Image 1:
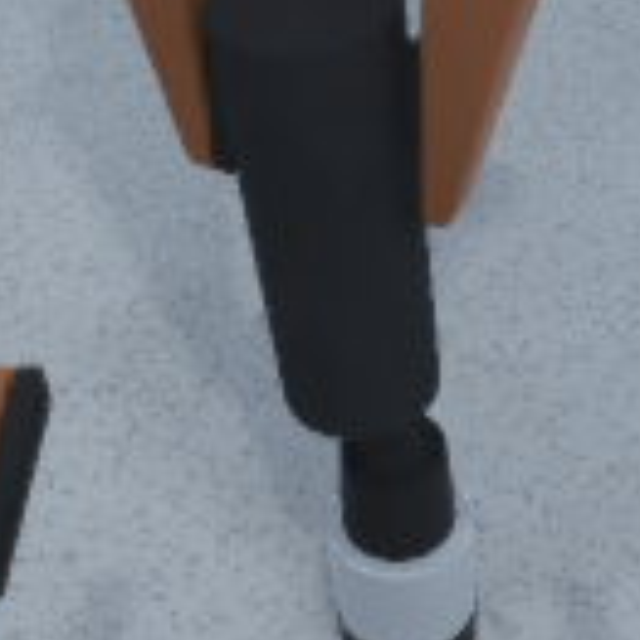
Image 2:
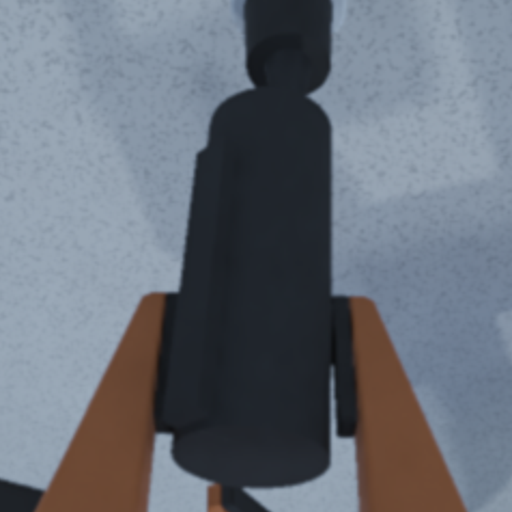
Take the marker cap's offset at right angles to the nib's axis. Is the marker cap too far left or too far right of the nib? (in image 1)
left
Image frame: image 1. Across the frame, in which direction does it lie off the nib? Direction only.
left
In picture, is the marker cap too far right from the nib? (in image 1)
No
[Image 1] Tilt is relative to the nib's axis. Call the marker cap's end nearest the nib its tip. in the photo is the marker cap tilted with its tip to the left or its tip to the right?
right
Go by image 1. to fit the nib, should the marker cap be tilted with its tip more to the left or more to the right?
left
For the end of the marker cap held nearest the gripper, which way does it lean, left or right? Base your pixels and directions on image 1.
left
